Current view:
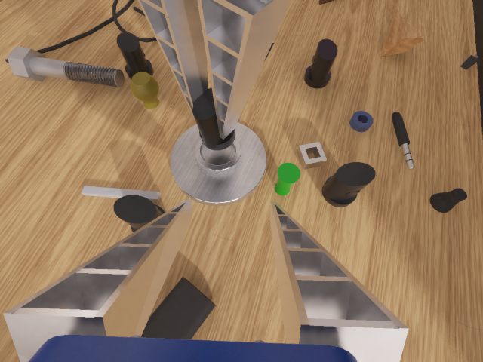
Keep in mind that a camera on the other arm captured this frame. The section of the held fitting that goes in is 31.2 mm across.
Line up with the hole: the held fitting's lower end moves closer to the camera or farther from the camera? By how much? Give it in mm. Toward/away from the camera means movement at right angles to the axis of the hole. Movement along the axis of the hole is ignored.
1.3 mm closer
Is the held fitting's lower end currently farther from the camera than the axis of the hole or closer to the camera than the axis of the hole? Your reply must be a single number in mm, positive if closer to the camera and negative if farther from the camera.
-1.3
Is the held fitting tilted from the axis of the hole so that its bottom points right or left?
Right
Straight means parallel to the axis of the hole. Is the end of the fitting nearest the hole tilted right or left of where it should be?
right
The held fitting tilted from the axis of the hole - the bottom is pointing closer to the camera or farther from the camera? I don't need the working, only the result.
Closer
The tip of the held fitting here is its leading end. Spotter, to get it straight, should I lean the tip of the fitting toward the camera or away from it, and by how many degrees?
Away from the camera, 3.0°
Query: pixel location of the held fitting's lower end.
(218, 136)
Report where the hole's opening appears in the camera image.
(218, 149)
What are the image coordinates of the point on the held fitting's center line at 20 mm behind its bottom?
(214, 122)
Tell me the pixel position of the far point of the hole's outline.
(216, 135)
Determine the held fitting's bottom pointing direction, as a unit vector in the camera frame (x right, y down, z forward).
[0.10, 0.45, 0.89]
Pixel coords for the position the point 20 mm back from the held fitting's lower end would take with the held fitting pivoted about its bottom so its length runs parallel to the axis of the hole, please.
(217, 122)
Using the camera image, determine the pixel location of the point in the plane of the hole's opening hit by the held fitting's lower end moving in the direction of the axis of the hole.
(220, 148)
